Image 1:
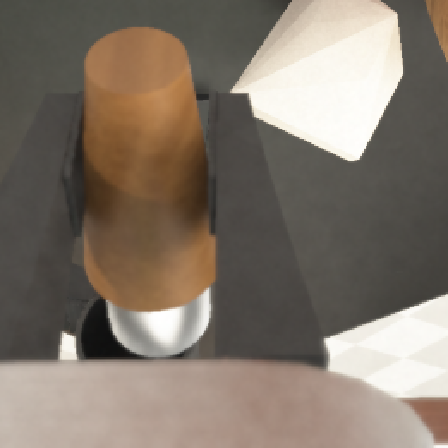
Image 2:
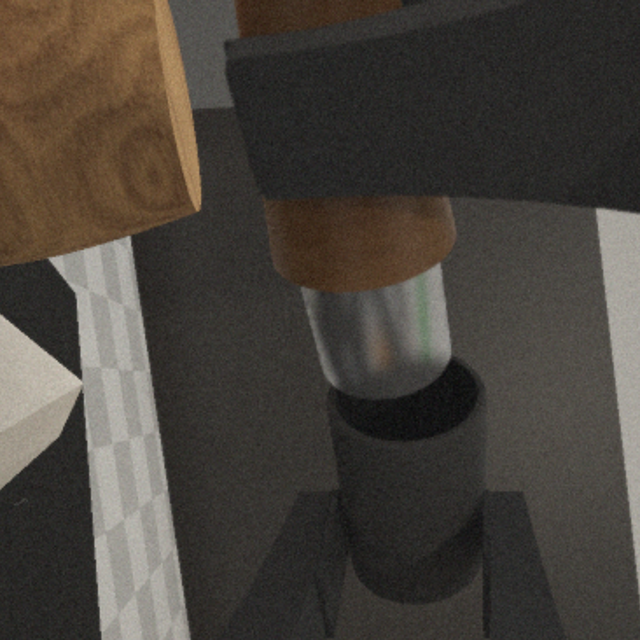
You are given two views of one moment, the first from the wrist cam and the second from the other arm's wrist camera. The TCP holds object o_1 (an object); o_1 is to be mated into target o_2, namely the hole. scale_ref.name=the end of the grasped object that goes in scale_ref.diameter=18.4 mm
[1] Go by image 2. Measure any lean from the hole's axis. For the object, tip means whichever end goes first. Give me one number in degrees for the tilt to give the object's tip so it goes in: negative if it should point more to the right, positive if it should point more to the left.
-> +5°
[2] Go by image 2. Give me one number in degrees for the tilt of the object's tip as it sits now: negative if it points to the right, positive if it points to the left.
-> -5°
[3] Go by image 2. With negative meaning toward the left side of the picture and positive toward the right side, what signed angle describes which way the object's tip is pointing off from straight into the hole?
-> +5°
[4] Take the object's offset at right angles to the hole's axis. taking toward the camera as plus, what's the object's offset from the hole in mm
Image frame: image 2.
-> -4.4 mm
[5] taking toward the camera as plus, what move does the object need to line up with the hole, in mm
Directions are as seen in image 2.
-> +4.4 mm
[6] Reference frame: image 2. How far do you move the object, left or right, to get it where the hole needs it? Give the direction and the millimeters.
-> 2.3 mm right
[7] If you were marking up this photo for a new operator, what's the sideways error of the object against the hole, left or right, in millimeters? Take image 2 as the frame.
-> Left, 2.3 mm
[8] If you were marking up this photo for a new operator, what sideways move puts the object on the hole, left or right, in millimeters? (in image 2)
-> Right, 2.3 mm
